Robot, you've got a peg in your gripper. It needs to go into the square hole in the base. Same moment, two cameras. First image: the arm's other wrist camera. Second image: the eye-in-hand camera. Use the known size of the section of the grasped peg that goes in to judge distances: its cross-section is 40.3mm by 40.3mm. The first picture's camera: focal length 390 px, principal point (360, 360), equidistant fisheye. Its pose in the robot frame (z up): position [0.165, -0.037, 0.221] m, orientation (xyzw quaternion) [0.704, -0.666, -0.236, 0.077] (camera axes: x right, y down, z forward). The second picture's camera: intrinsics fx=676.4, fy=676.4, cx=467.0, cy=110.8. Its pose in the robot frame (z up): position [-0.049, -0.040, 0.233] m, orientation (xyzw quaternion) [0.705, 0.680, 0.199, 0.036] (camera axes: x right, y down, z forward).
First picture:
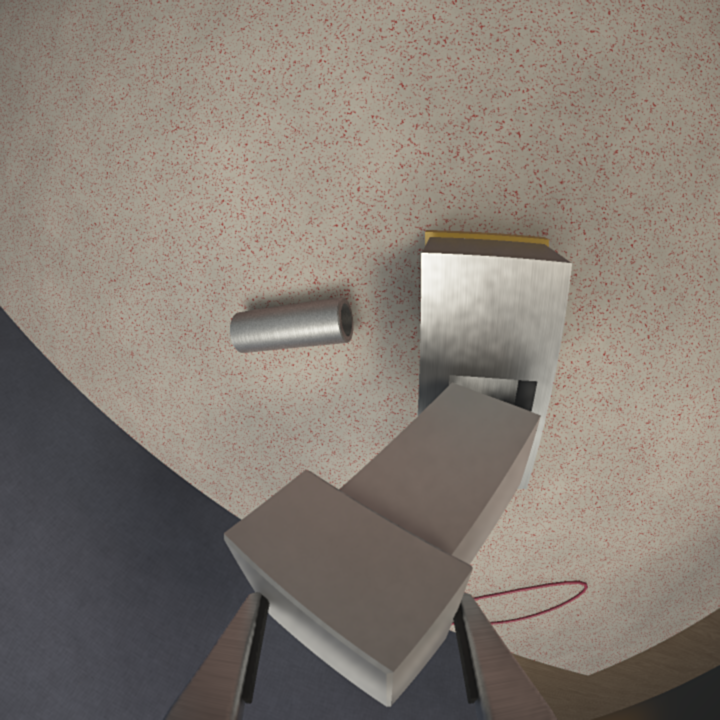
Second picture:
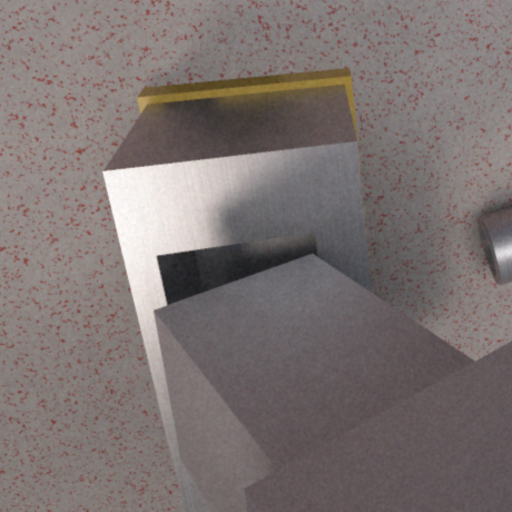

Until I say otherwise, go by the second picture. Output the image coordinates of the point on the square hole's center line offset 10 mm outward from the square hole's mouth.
(245, 330)

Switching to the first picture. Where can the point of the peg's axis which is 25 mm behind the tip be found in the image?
(462, 469)

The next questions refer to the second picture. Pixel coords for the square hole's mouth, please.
(248, 307)

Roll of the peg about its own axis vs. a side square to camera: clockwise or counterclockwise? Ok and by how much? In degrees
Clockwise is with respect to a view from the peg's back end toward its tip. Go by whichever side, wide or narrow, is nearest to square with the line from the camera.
28 degrees clockwise

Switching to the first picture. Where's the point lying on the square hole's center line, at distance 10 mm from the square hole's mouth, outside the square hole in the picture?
(489, 428)

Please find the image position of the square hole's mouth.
(488, 416)

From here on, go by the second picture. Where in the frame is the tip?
(248, 350)

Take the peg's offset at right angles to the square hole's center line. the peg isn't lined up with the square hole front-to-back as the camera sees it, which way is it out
back, away from the camera

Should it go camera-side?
Yes.

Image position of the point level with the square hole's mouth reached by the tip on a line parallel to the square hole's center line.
(252, 311)

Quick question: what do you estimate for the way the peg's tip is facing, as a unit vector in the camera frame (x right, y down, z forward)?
[-0.64, -0.15, 0.75]

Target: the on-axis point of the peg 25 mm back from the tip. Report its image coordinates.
(291, 396)

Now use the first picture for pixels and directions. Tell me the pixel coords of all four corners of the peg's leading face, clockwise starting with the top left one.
(454, 383), (539, 415), (519, 481), (447, 449)

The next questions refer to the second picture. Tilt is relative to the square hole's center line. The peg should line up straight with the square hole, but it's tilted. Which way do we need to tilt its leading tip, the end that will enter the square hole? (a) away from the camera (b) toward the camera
b

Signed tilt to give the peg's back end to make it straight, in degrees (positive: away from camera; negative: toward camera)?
+12°

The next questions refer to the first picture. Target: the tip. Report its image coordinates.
(489, 434)

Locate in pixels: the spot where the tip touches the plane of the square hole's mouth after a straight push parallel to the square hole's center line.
(487, 413)
